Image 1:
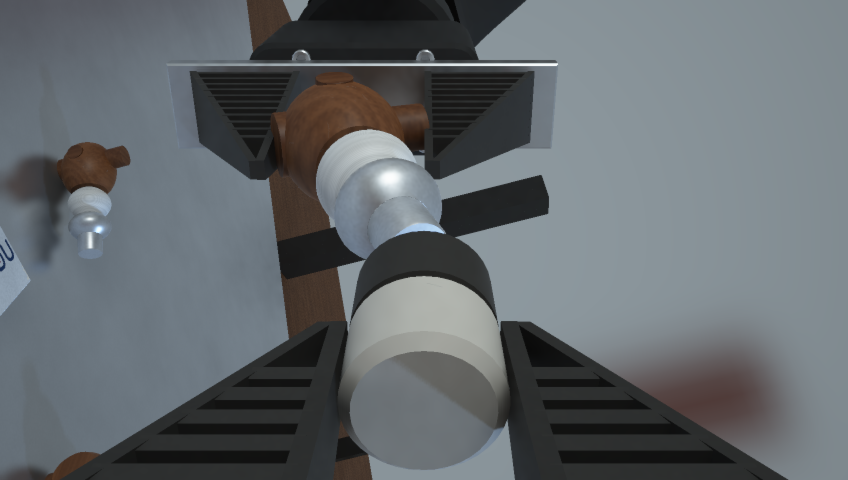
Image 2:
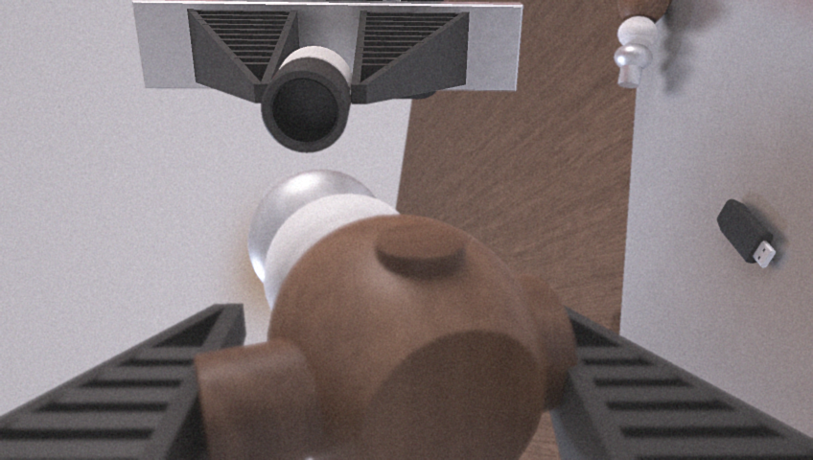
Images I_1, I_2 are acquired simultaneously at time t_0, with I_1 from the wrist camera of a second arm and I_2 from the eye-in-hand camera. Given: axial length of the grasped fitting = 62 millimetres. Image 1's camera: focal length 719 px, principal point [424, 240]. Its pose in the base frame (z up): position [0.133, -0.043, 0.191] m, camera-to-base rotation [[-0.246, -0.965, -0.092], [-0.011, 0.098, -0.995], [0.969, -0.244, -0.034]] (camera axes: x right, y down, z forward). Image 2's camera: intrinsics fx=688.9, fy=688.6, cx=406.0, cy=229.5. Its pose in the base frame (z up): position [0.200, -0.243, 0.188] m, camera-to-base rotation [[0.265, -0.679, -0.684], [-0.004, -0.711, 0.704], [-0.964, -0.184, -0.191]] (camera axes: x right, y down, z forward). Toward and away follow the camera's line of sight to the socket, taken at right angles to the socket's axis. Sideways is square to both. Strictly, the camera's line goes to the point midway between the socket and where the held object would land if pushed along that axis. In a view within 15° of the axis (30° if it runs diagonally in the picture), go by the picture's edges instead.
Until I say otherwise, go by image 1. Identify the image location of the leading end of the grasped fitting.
[417, 252]
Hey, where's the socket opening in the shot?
[424, 290]
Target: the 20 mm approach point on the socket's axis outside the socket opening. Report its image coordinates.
[424, 225]
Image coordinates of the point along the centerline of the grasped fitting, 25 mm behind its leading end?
[373, 189]
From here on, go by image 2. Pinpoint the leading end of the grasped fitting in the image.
[294, 205]
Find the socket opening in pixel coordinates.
[304, 112]
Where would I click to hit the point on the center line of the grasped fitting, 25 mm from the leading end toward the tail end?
[337, 262]
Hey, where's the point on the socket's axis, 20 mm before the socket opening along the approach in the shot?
[291, 144]
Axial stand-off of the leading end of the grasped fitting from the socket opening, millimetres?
27.0 mm
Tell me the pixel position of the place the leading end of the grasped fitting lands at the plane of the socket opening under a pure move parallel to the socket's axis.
[311, 152]
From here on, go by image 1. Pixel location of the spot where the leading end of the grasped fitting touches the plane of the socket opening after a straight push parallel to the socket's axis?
[415, 344]
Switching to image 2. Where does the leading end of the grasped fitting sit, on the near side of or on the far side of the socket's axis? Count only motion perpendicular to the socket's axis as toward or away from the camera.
Far side
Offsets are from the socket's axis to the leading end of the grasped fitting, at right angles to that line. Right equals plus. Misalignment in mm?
4.0 mm
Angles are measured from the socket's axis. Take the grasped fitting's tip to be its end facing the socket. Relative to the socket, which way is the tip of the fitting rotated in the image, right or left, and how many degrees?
Left, 17 degrees
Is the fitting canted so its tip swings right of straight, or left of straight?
Left
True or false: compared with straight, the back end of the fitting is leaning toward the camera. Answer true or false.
true
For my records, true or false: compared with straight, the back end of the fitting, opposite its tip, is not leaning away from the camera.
True
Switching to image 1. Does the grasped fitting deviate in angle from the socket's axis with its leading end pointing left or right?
Right
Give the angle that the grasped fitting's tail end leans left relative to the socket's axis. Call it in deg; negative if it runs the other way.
20
